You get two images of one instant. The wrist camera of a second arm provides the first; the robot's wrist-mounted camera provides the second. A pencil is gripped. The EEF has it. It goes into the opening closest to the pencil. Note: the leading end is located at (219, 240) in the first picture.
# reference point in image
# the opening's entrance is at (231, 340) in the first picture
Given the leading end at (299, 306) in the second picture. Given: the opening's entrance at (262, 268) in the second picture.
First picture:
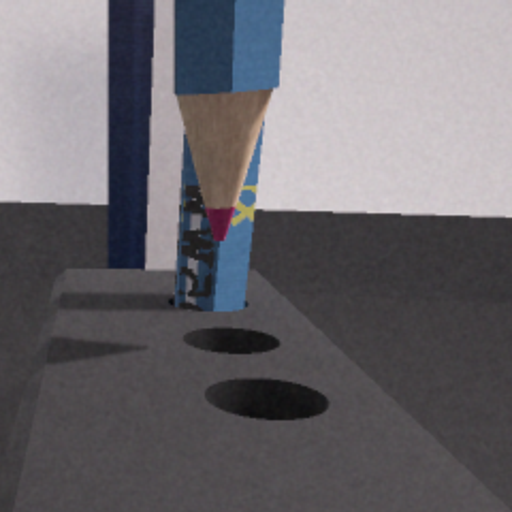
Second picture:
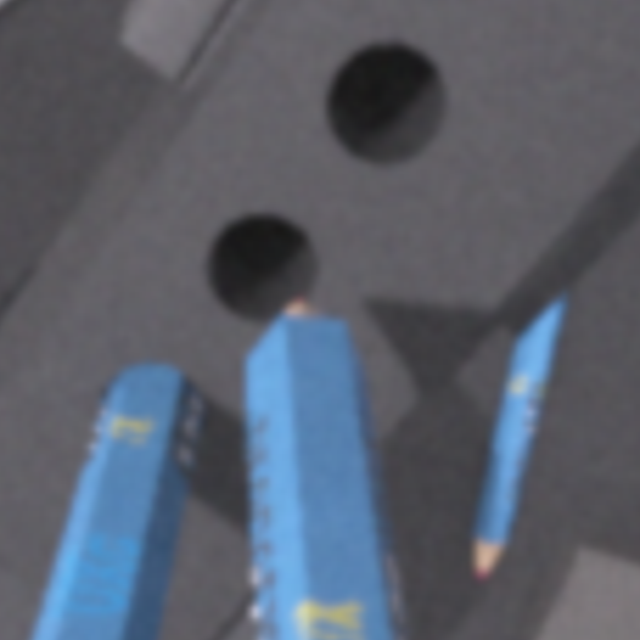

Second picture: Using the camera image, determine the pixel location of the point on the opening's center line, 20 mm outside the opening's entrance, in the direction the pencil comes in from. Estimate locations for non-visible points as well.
(244, 372)
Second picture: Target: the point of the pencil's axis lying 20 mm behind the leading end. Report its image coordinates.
(311, 420)
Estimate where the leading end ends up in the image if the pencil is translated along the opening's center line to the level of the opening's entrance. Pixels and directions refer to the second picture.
(305, 259)
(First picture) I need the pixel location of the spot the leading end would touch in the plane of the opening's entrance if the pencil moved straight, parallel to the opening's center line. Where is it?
(209, 347)
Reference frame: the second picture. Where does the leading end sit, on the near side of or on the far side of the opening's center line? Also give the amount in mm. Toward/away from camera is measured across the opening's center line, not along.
1.2 mm to the near side
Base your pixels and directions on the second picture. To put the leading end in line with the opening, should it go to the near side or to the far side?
Far side
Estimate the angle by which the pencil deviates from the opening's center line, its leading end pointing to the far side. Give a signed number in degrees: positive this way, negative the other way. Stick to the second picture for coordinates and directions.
1
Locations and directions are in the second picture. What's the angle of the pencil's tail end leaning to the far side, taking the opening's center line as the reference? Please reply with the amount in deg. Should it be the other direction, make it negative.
-1
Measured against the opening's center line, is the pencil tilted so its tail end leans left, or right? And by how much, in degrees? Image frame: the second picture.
5° right
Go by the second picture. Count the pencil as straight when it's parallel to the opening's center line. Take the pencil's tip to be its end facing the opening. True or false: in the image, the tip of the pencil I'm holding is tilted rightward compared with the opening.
False
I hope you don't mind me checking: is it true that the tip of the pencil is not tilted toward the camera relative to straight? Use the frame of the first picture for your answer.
Yes
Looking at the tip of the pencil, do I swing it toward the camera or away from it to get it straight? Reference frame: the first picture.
Toward
